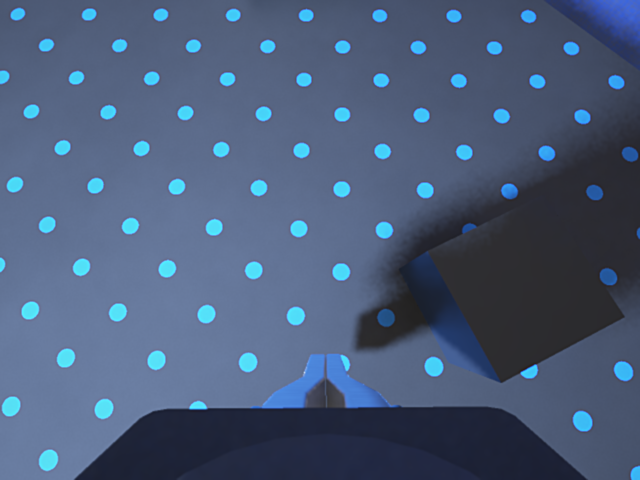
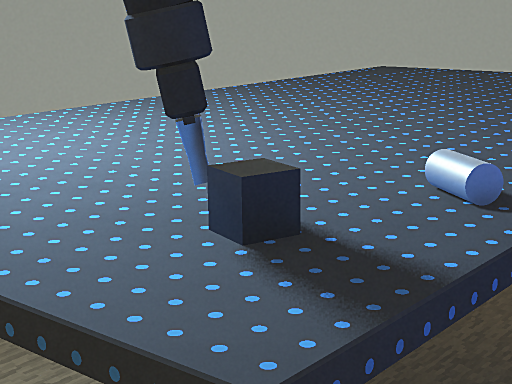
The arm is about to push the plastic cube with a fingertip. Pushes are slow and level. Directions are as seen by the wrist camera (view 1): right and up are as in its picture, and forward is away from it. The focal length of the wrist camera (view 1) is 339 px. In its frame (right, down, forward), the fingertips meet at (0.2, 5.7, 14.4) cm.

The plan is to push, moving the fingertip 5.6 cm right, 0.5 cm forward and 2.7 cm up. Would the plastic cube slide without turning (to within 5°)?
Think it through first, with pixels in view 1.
The push goes from (325, 372) to (453, 307).
In view 1, it goes mostly right.
The center of mass is at (490, 288).
The push's line passes through the center of mass.
Pushing right, through the center of mass, slides it with almost no turn.
Answer: Yes.

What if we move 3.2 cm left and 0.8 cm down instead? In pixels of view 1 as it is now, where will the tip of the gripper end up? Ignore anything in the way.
(249, 391)

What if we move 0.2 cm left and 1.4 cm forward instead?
(321, 360)

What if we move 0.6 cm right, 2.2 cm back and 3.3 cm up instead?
(343, 304)

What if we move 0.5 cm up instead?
(325, 360)

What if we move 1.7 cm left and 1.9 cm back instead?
(281, 392)
